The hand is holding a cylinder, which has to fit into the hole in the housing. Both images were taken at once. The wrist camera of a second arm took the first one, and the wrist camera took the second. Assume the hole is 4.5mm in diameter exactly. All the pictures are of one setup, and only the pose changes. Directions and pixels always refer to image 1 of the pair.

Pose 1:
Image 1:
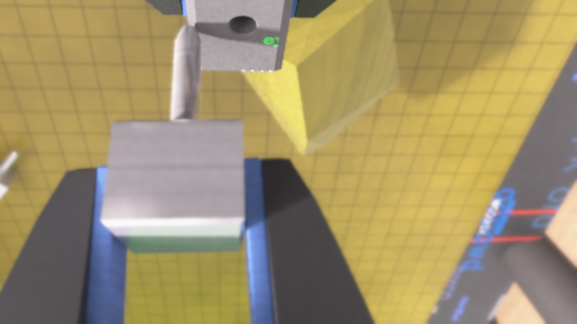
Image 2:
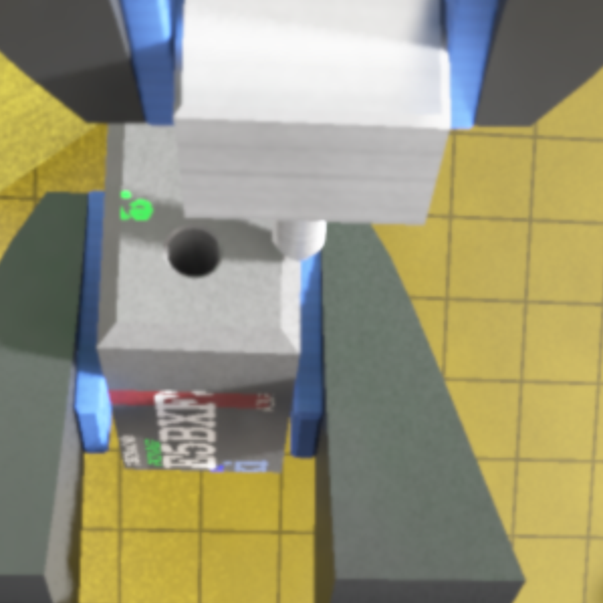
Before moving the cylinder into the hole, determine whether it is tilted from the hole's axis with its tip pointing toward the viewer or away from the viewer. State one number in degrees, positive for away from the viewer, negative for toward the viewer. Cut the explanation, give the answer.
1

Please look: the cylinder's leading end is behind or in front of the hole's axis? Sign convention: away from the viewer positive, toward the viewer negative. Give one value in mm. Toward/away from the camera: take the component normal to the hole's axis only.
1

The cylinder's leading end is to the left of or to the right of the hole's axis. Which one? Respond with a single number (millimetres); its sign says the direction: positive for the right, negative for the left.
-9

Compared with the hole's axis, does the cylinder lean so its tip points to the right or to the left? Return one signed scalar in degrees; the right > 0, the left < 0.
-2
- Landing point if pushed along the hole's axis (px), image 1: (189, 26)

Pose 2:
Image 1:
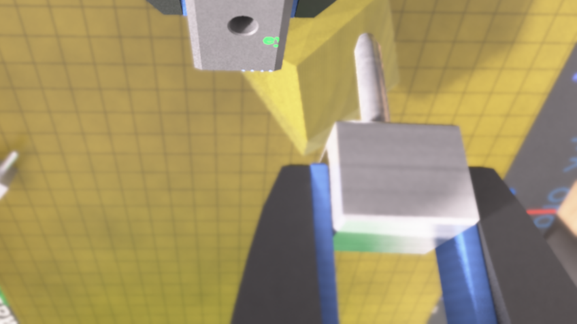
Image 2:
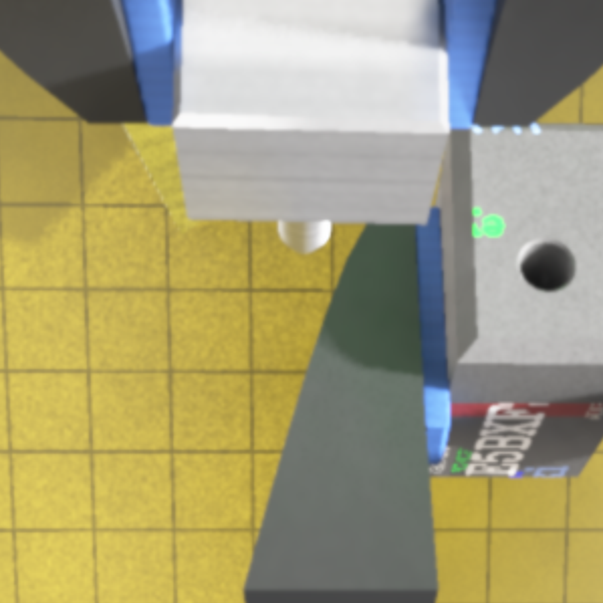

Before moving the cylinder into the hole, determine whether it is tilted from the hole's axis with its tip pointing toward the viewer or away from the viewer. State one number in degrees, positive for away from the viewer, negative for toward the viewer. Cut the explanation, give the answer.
2

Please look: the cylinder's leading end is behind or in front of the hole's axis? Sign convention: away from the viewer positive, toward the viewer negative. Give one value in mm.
6

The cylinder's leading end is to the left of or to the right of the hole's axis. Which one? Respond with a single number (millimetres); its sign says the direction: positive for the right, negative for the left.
20

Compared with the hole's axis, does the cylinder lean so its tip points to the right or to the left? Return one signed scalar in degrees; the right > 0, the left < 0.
1
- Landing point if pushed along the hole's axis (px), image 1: (366, 36)
